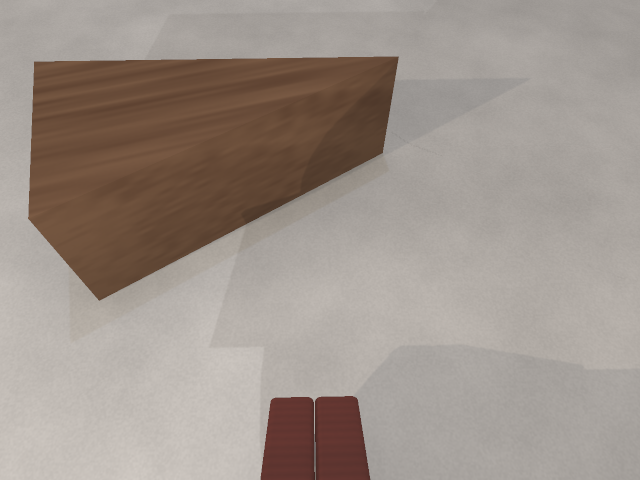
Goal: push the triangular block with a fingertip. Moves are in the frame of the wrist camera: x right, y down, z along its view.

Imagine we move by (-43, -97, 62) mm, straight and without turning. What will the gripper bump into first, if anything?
The triangular block
